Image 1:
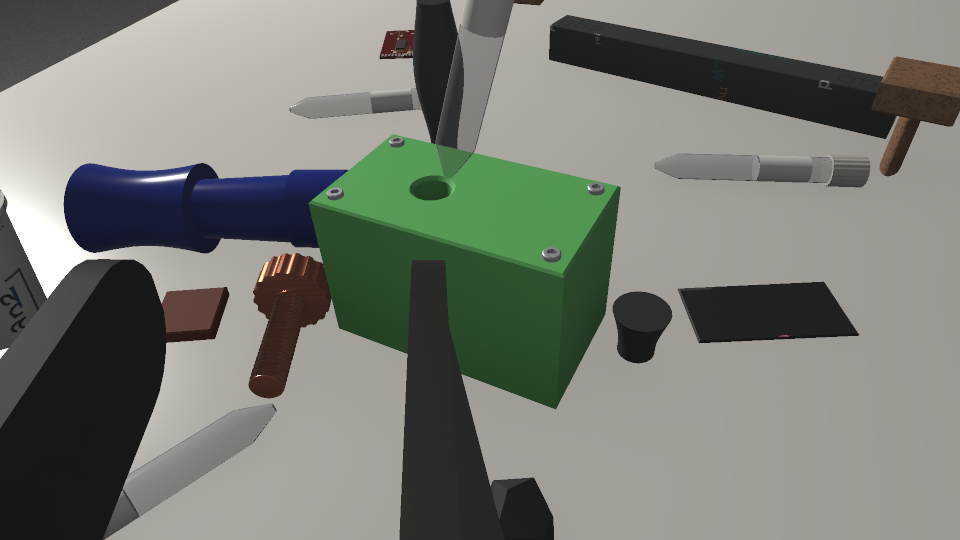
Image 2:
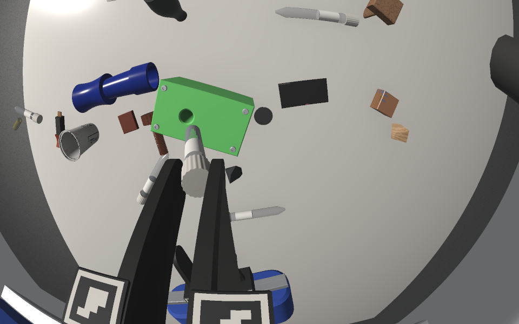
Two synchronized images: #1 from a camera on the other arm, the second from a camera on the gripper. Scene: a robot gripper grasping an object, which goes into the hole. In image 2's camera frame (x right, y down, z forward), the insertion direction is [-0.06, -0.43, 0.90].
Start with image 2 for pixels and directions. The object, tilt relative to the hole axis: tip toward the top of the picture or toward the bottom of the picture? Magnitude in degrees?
0.4° down
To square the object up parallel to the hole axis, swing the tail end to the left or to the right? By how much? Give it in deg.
15.1° left
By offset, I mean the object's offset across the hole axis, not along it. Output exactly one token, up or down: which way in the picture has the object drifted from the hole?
down
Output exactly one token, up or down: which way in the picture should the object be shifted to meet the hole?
up
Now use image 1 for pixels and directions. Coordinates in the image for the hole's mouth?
[432, 187]
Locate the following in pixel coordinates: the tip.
[448, 175]
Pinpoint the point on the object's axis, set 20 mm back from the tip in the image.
[464, 108]
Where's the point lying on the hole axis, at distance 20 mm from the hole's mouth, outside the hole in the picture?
[426, 123]
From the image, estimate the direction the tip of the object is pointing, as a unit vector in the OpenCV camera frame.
[-0.22, 0.73, 0.65]
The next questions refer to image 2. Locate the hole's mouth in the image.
[186, 116]
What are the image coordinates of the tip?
[192, 128]
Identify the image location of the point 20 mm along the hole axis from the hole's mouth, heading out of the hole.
[178, 123]
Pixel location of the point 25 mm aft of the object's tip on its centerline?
[193, 138]
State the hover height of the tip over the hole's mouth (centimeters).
0.91
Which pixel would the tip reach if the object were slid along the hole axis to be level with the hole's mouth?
[195, 125]
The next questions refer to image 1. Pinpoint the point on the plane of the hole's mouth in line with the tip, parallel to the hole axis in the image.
[450, 203]
